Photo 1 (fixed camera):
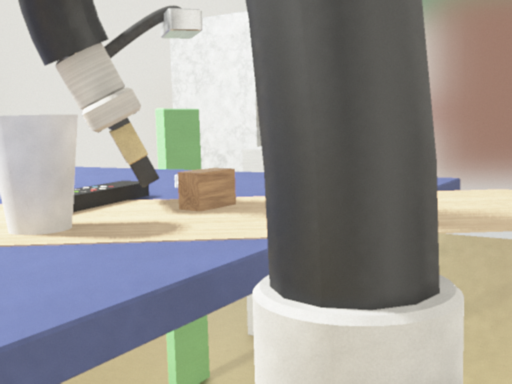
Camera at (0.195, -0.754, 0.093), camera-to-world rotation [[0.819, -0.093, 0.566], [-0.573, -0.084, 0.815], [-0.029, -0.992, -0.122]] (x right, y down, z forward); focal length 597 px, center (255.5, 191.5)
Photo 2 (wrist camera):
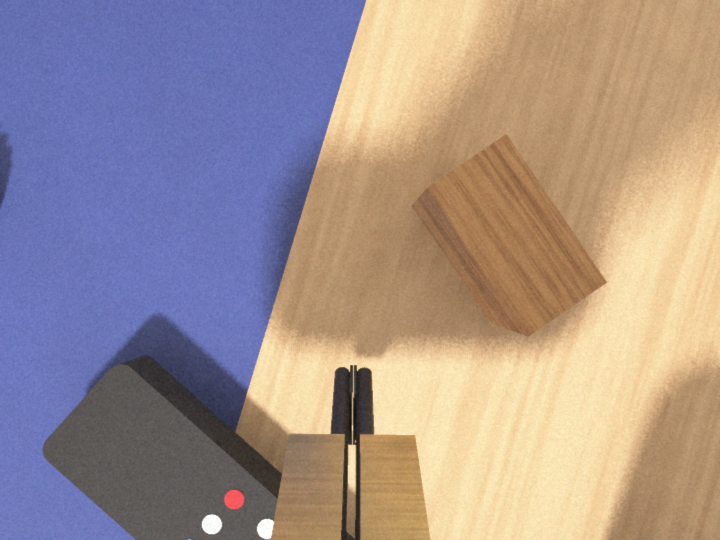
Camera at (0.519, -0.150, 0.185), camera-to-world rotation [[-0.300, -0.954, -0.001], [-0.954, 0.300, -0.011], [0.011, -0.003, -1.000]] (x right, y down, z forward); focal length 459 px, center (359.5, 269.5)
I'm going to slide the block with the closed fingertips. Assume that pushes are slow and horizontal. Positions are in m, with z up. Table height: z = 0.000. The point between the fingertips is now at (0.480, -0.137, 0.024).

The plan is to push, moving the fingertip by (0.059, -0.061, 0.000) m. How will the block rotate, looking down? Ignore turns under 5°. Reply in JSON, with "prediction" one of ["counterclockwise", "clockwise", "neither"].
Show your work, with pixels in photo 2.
The push goes from (353, 390) to (467, 177).
In photo 2, it goes mostly up.
The center of mass is at (497, 239). Projected to the push's height, it's at (501, 238).
The push's line passes left of the center of mass.
Pushing up, left of the center of mass, turns it clockwise.
Answer: {"prediction": "clockwise"}

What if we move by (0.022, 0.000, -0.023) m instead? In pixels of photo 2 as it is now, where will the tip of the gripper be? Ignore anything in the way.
(336, 323)

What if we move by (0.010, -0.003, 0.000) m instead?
(353, 360)

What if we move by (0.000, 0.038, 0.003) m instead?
(248, 425)

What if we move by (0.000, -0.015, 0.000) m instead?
(394, 377)
